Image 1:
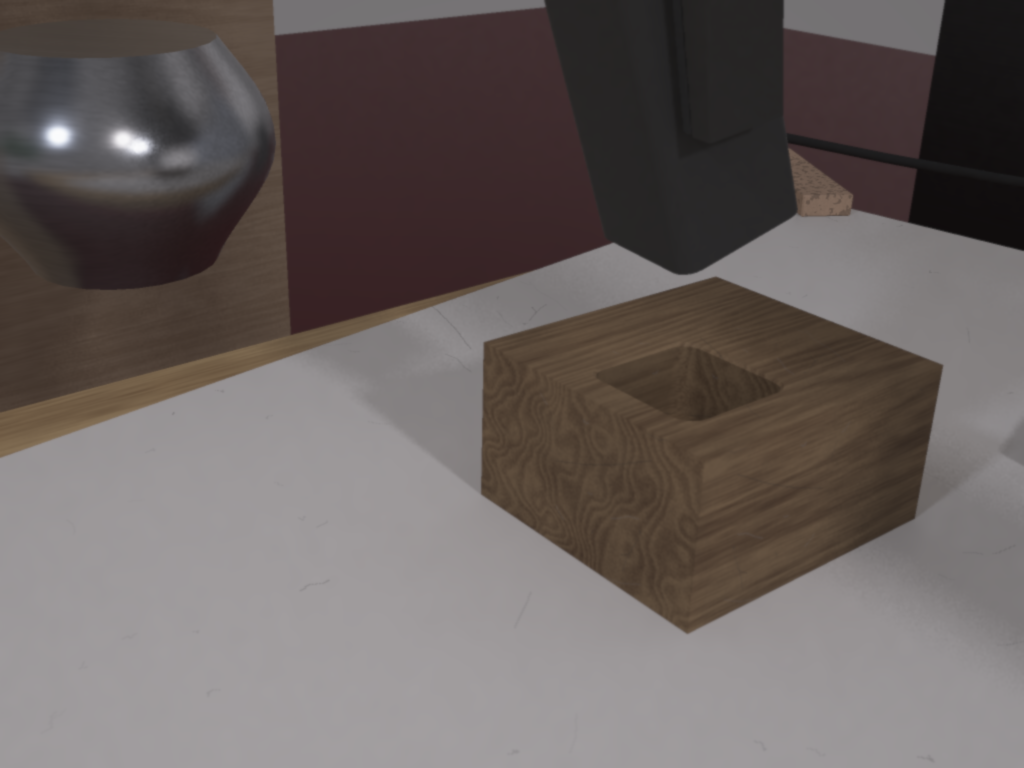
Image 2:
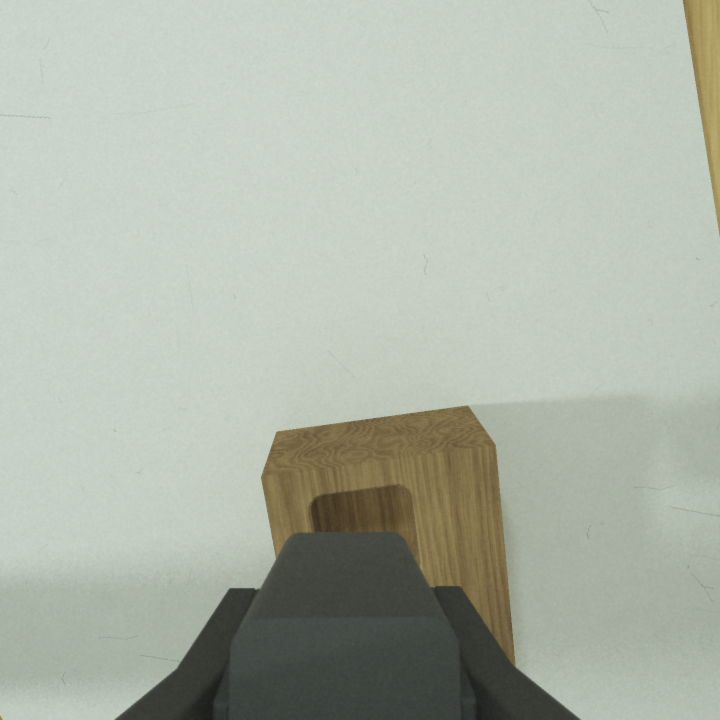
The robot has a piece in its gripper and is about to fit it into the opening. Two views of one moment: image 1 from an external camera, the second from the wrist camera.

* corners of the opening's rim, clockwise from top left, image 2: [308, 498], [410, 484], [422, 576], [323, 589]

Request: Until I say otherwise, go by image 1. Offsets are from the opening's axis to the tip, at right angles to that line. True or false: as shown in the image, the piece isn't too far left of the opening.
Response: False
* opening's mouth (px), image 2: [366, 537]
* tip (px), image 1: [698, 221]

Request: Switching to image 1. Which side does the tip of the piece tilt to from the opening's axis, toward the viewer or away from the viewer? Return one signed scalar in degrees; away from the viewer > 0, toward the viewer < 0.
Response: 13

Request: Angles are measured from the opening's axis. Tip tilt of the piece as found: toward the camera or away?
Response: As found, the tip is tilted 13° away from the camera.
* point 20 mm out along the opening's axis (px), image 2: [369, 576]
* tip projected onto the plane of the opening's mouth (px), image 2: [345, 519]

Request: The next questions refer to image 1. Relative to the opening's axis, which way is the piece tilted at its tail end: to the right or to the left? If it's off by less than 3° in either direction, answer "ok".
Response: left

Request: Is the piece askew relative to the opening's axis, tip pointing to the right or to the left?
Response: right
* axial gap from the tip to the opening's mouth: 38 mm
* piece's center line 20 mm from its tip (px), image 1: [679, 129]
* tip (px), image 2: [345, 596]
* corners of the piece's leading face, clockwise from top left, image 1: [596, 234], [709, 171], [806, 209], [686, 279]

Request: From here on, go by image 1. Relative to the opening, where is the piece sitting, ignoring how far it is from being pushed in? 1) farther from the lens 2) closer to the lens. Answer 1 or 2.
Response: 2

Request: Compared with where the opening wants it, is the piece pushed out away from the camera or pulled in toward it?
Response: Pulled in

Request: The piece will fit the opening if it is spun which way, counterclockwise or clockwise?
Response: counterclockwise

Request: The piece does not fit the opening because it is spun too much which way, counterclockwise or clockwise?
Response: clockwise
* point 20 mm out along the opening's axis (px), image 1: [696, 291]
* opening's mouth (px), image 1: [687, 378]
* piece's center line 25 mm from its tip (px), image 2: [345, 632]
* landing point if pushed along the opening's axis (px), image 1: [682, 395]

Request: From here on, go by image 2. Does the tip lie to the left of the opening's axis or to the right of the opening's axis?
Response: left

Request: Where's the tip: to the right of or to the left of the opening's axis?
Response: left

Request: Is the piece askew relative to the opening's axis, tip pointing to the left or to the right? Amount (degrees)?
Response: 1° left

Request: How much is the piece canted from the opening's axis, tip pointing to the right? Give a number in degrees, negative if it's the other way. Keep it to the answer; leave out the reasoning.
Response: -1
